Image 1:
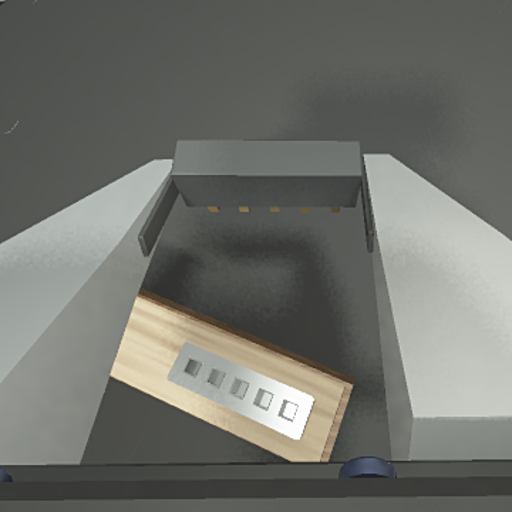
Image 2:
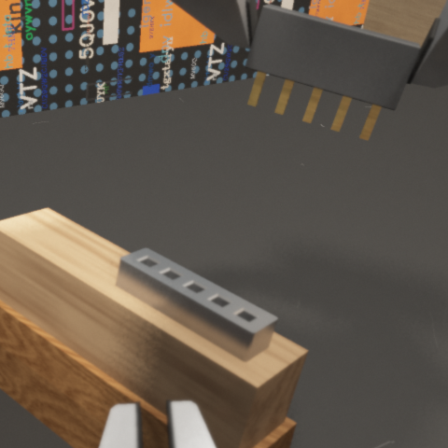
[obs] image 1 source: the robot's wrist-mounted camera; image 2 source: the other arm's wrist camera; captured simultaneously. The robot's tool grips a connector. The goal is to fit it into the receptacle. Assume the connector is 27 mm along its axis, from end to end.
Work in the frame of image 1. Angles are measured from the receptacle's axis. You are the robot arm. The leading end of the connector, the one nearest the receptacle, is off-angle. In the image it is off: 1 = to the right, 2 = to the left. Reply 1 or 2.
2
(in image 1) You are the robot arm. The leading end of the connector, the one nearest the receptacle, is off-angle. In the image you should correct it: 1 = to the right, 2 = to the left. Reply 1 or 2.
1
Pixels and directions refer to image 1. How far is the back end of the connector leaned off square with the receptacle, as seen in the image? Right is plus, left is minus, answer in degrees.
3.6°
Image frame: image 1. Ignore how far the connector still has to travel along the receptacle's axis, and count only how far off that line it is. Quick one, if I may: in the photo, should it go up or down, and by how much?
Down, 41.6 mm
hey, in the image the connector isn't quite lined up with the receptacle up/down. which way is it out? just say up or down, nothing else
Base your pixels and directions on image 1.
up
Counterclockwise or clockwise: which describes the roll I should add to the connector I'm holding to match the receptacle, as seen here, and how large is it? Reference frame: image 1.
Clockwise, 22.0°.
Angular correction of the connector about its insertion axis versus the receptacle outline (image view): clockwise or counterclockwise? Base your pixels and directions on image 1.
clockwise
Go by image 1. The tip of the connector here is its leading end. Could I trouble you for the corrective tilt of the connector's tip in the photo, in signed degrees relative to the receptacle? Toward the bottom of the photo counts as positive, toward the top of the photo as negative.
-1.6°
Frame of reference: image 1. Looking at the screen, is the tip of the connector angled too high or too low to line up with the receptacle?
Too low
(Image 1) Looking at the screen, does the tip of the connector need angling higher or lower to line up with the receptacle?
Higher
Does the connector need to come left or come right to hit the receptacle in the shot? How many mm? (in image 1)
Left, 13.4 mm
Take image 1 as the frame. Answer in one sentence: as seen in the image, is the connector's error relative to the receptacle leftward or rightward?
Its error is rightward.
